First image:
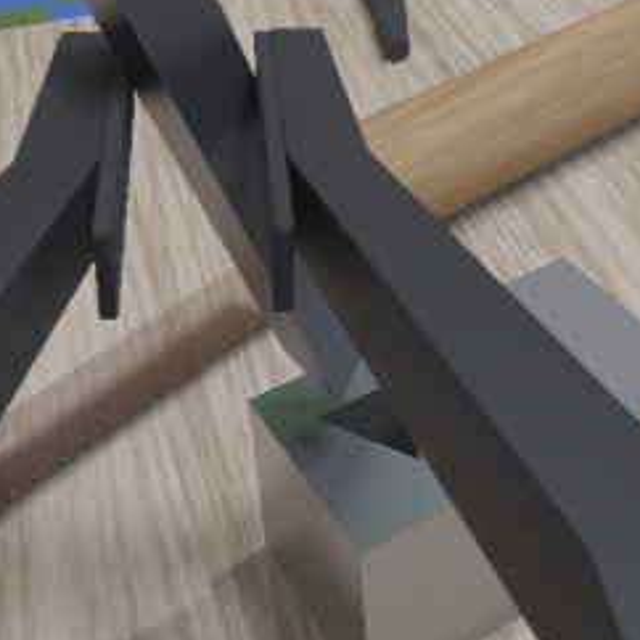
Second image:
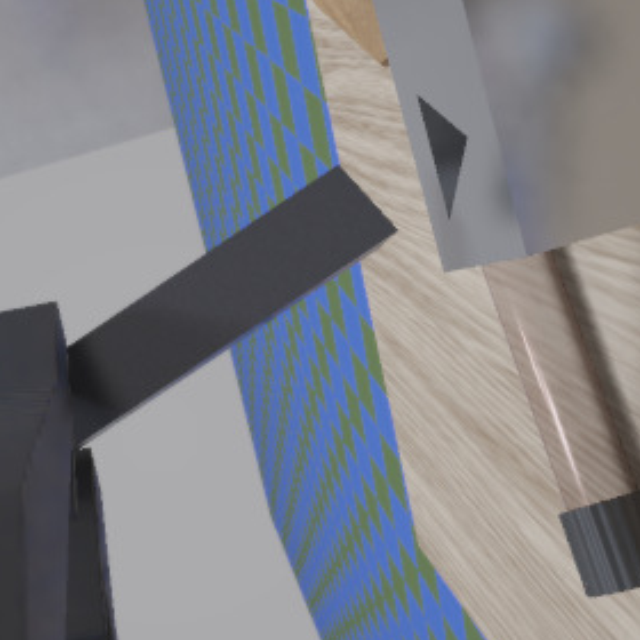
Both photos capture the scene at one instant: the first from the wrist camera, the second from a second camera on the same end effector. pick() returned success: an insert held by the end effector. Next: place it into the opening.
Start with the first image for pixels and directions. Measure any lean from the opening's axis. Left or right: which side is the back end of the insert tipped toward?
Left
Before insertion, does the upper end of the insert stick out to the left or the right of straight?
left
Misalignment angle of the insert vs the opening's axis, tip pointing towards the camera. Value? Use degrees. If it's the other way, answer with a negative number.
-8.3
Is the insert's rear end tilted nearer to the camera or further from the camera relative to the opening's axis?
nearer
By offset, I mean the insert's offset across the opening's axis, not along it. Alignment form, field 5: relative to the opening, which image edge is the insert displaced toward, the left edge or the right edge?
Left edge
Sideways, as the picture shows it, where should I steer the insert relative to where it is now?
Further right
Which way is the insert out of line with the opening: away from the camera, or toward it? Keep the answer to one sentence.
It is out of line away from the camera.
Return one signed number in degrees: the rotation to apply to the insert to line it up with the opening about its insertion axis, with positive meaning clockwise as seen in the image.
-24.4
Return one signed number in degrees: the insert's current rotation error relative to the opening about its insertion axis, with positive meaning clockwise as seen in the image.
24.4
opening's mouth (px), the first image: (382, 415)
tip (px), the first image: (333, 359)
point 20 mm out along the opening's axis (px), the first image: (377, 304)
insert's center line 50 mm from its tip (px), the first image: (188, 89)
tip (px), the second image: (372, 214)
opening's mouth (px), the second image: (443, 151)
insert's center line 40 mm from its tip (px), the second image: (105, 393)
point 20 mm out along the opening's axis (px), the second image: (282, 198)
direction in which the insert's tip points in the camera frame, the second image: [0.83, -0.55, -0.05]
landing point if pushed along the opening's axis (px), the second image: (442, 193)
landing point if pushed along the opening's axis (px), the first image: (336, 407)
